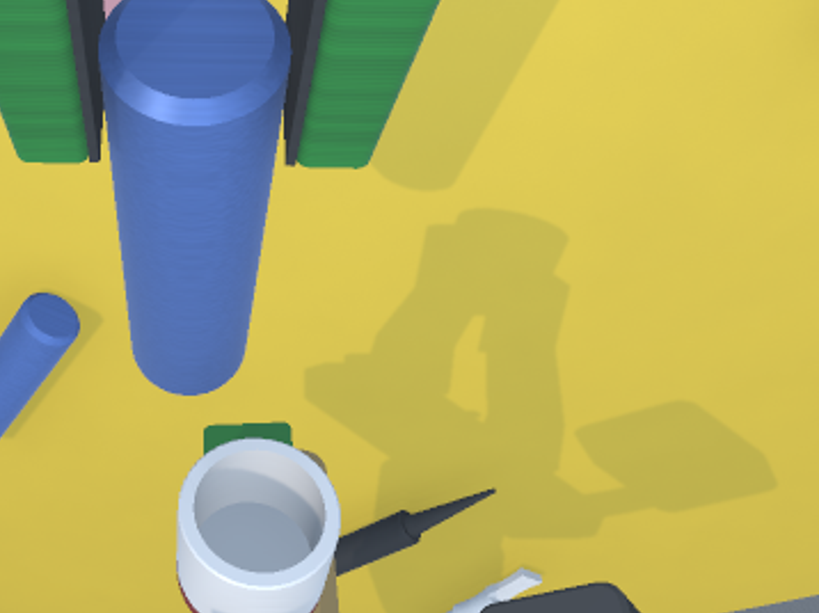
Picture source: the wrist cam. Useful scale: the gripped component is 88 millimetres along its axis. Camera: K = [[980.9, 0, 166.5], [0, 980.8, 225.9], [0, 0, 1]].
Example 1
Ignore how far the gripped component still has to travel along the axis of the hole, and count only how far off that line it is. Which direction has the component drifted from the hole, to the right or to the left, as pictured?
It has drifted to the left.
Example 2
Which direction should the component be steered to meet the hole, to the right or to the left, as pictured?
It should be steered to the right.
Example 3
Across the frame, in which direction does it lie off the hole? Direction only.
left
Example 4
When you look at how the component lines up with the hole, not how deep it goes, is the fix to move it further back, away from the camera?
No
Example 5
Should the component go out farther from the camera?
No
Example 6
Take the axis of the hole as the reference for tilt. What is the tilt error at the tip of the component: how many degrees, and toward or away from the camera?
13° away from the camera
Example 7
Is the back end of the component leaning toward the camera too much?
Yes
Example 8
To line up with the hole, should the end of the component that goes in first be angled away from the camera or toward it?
toward
